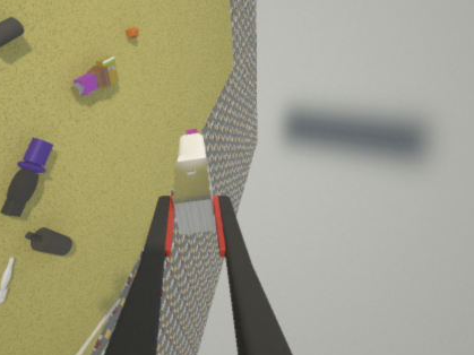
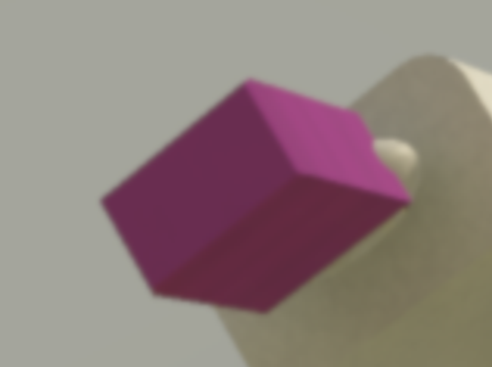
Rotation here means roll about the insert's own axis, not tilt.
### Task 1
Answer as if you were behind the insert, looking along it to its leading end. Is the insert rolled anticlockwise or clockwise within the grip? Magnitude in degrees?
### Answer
anticlockwise, 9 deg
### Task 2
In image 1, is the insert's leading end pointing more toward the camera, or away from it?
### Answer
away
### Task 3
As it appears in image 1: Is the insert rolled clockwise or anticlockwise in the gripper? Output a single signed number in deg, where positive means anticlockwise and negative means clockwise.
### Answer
9
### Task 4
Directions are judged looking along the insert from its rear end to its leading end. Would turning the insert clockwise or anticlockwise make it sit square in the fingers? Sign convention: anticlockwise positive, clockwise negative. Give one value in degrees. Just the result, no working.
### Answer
-9
